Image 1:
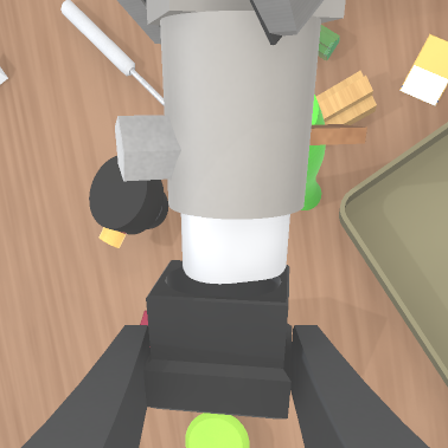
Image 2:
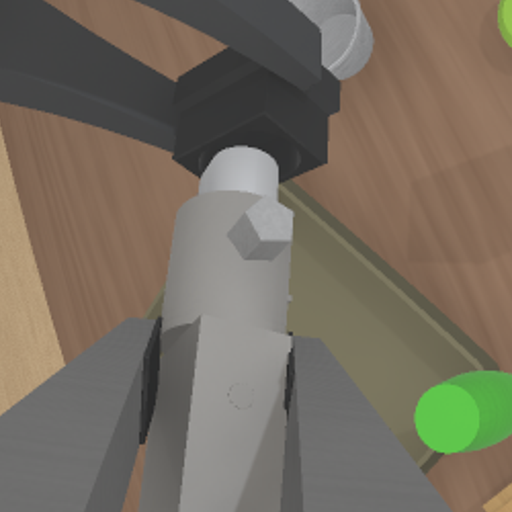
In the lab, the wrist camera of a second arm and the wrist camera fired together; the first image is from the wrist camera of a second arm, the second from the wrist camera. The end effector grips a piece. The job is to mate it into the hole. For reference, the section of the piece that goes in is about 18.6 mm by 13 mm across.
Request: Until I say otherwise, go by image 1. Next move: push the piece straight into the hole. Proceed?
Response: Not yet. Twist the piece 25° clockwise, as seen from its tail end. Move the piece 2 mm left. Then slide it straight in.
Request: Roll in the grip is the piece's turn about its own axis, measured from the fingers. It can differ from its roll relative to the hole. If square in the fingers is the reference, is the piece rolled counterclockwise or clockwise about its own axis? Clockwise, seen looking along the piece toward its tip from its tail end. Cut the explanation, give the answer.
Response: Clockwise
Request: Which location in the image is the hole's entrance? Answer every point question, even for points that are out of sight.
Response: (222, 279)
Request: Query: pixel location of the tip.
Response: (234, 269)
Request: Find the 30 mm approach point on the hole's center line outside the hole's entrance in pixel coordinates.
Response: (223, 89)
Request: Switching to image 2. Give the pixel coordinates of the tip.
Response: (239, 173)
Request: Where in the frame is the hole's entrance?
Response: (248, 162)
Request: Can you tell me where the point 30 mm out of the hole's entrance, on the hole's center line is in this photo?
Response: (232, 301)
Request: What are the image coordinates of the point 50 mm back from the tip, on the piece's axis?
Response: (212, 426)
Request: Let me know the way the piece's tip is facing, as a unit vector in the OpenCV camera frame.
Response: [0.09, -0.90, 0.43]
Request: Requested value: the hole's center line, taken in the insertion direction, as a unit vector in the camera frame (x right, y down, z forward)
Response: [0.10, -0.89, 0.45]
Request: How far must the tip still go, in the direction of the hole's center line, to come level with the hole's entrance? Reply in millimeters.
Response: 2 mm
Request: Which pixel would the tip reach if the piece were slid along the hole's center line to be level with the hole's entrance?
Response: (240, 166)
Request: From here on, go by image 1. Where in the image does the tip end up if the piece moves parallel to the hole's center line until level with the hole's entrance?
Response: (234, 279)
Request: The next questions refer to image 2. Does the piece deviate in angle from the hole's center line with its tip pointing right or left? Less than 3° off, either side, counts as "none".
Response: none
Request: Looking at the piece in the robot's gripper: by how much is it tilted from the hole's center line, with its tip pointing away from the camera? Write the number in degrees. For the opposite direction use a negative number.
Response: -1
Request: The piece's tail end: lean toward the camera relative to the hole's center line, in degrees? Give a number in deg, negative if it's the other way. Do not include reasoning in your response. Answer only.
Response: -1
